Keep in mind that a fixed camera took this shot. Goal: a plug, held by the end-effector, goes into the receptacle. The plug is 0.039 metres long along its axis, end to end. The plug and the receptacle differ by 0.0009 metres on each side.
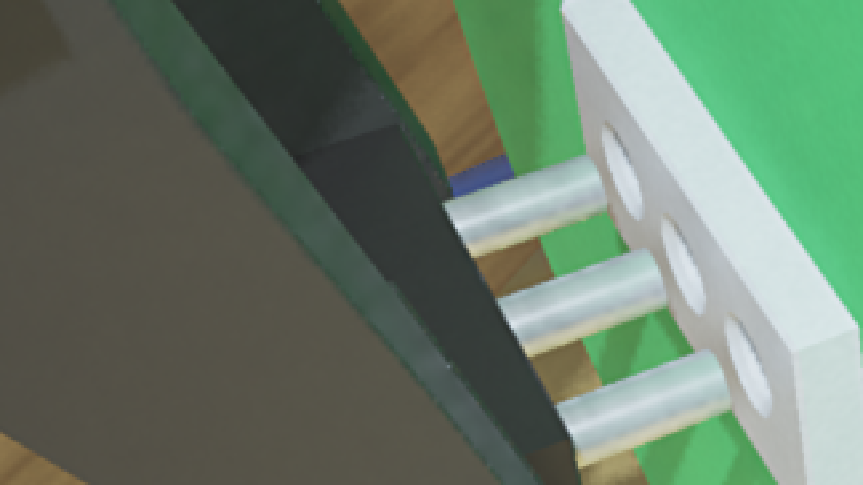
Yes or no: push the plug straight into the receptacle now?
Yes. It's lined up and straight, so slide it straight in.

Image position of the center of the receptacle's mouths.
(682, 264)

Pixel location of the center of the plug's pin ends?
(654, 277)

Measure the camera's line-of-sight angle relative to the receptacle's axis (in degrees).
78°

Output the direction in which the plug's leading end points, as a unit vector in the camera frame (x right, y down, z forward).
[0.89, -0.33, 0.31]

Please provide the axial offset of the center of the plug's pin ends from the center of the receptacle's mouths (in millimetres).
2 mm

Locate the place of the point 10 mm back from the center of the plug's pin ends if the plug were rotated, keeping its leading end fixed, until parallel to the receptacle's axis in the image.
(526, 324)

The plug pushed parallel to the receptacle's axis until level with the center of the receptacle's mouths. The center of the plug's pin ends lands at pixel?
(683, 267)
